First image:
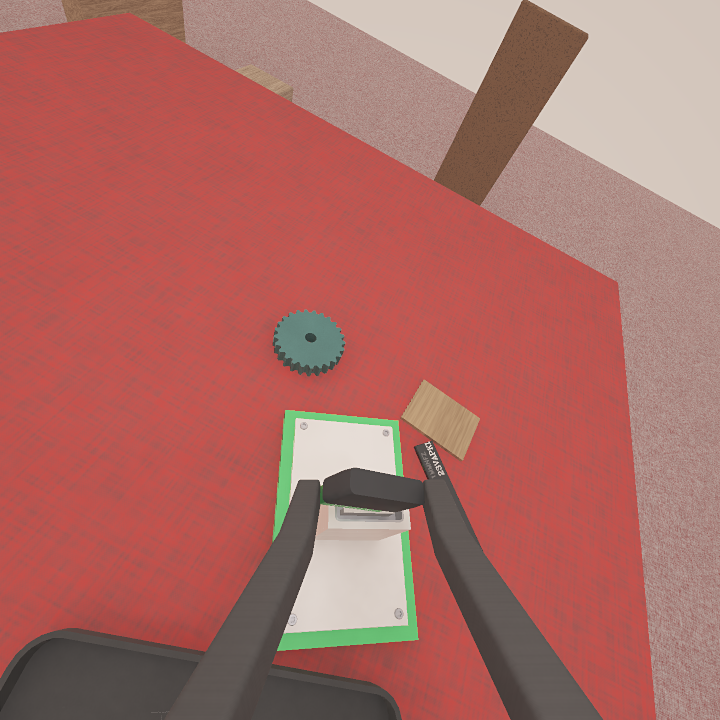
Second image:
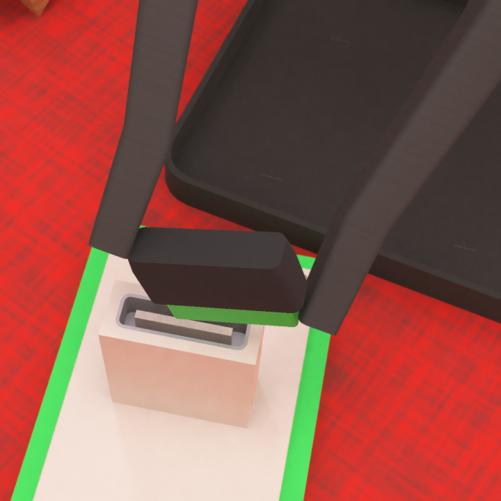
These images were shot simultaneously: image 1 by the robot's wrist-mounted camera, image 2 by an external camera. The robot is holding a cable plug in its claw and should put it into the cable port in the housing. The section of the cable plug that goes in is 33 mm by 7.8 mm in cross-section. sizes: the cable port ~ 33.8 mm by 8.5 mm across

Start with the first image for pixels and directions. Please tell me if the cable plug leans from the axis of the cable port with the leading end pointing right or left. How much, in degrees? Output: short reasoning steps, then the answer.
Leading end at [350, 499]
20 mm back along its center line: [377, 490]
If it were straight, that would be at [363, 489]
The difference has a component of 14.1 px right
At about 2.32 px/mm, that's 14.1 / 2.32 = 6.1 mm
Its back end leans asin(6.1 / 20) = 18° that way, so its leading end points left
So: 18 degrees left
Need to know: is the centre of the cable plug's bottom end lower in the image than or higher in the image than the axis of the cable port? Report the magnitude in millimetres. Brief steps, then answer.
Leading end at [350, 499], cable port at [370, 510]
Gap along the axis ≈ 15.8 mm
Pushed straight in, it lands at [341, 506]
Its miss has a component of 2.5 px up in the image
Scale that way ≈ 2.17 px/mm
Offset = 2.5 / 2.17 = 1.2 mm
So: 1.2 mm higher
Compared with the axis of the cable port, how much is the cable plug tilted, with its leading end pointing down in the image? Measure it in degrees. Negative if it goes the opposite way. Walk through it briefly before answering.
Leading end at [350, 499]
20 mm back along its center line: [377, 490]
If it were straight, that would be at [363, 489]
The difference has a component of 0.1 px down in the image
At about 2.53 px/mm, that's 0.1 / 2.53 = 0.0 mm
Its back end leans asin(0.0 / 20) = 0° that way
So: 0
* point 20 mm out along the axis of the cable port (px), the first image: [384, 502]
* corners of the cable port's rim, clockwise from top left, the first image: [337, 500], [400, 502], [402, 520], [336, 519]
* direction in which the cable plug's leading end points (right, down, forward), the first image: [-0.57, 0.45, 0.69]
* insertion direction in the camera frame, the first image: [-0.29, 0.52, 0.80]
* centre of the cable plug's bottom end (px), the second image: [237, 309]
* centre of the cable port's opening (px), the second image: [183, 321]
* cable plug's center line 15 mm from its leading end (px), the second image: [221, 278]
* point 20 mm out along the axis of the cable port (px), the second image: [182, 285]
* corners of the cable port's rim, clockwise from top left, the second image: [125, 295], [248, 319], [242, 347], [117, 323]
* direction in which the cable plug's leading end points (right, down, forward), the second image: [0.25, 0.55, 0.80]
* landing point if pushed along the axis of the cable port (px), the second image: [235, 337]
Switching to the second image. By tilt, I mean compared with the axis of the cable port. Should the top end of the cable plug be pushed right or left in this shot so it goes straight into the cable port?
Right.
